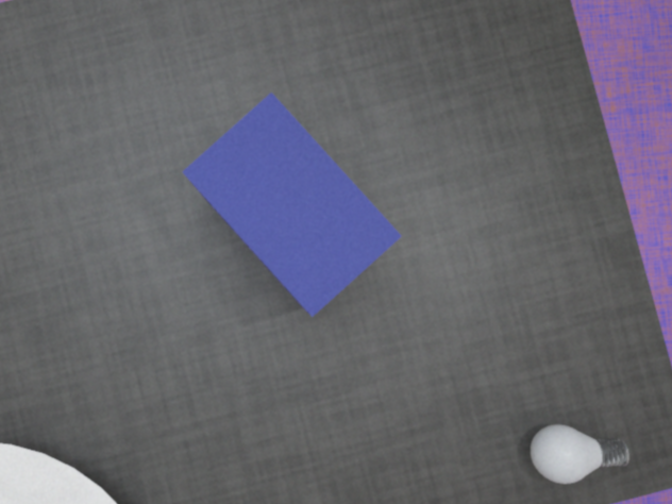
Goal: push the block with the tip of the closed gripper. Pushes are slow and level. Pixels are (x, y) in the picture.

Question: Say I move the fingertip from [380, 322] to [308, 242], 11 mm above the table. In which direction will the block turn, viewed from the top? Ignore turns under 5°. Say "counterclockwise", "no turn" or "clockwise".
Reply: no turn
